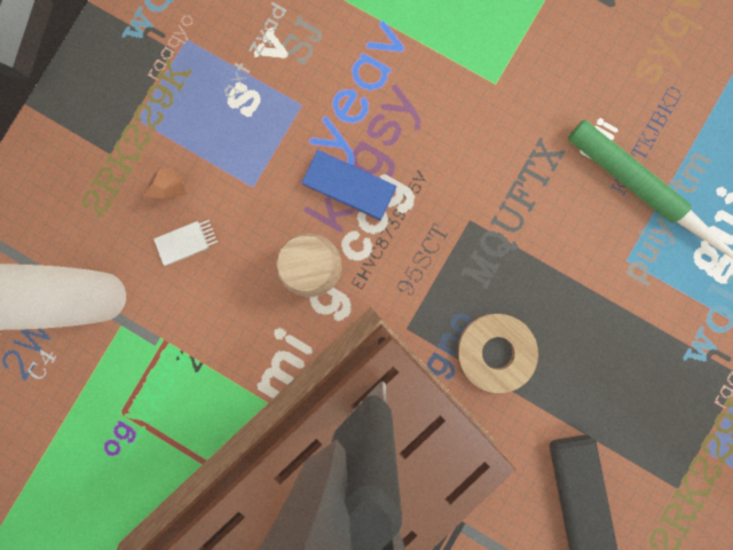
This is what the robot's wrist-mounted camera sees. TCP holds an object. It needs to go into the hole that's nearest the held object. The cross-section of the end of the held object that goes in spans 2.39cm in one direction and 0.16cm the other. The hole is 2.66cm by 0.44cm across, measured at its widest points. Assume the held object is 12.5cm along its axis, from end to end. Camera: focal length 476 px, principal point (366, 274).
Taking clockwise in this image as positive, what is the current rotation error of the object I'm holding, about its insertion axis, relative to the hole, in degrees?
-3°
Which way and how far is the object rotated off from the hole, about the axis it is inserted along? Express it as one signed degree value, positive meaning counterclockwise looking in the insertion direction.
+3°
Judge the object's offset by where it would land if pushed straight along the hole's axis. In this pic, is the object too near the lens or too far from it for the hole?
Too far
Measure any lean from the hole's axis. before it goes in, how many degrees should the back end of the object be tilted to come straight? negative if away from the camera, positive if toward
-11°
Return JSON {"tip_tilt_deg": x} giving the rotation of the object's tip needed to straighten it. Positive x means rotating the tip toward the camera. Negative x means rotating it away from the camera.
{"tip_tilt_deg": 11}
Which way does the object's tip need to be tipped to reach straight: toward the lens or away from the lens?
Toward the lens, by 11°.
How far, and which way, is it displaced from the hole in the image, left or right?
5 mm left
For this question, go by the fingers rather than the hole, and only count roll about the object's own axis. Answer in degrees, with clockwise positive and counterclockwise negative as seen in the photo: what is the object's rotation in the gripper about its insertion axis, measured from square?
-9°
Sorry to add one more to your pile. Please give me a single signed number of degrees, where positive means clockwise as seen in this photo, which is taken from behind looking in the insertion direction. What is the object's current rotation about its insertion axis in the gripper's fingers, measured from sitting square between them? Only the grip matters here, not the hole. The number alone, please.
-9
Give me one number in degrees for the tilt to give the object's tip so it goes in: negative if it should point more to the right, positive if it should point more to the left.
+5°
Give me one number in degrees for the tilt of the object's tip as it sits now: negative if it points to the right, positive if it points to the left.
-5°
